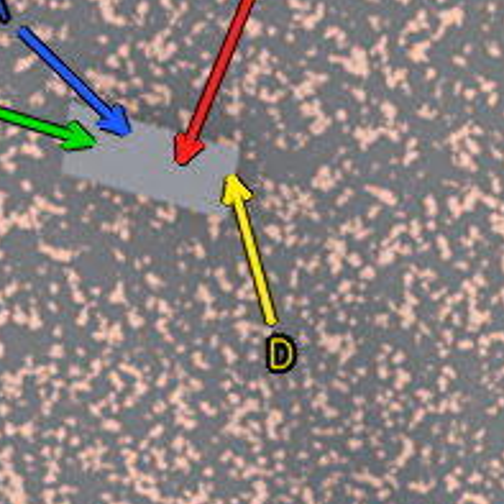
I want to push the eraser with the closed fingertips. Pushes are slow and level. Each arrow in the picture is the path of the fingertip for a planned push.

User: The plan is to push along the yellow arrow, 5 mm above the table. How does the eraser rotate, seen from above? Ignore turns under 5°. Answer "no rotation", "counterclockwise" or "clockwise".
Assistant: counterclockwise
